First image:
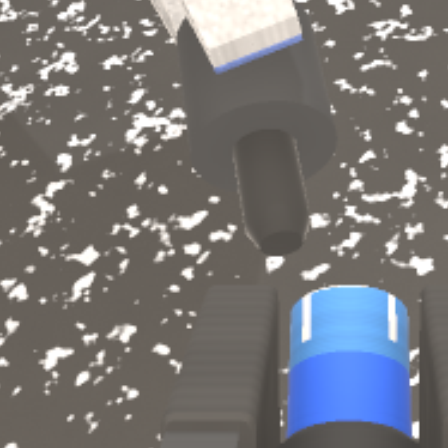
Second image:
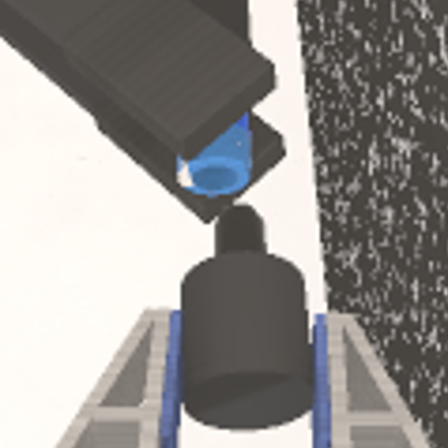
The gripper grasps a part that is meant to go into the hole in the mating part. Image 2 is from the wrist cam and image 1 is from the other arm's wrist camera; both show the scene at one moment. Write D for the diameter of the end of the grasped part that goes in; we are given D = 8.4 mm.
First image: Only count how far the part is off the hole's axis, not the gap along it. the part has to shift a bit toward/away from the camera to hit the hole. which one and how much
toward, 4.9 mm
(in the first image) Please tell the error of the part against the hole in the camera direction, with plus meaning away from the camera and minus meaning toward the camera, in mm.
+4.9 mm
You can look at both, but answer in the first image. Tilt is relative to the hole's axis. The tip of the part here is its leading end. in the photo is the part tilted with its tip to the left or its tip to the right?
right
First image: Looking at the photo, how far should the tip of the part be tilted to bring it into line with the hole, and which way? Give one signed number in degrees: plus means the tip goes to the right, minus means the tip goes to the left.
-11°
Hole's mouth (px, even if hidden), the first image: (349, 312)
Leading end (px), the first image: (281, 243)
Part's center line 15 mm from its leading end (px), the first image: (264, 149)
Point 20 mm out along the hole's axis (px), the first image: (349, 170)
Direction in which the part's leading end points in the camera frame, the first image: [0.18, 0.76, -0.63]
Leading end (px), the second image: (238, 213)
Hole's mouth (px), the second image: (215, 178)
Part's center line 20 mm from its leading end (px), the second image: (244, 314)
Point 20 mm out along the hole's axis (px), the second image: (219, 278)
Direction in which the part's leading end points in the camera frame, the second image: [-0.05, -0.87, 0.49]
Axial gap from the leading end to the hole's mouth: 12.1 mm
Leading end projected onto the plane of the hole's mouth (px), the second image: (235, 151)
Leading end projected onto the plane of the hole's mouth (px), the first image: (277, 331)
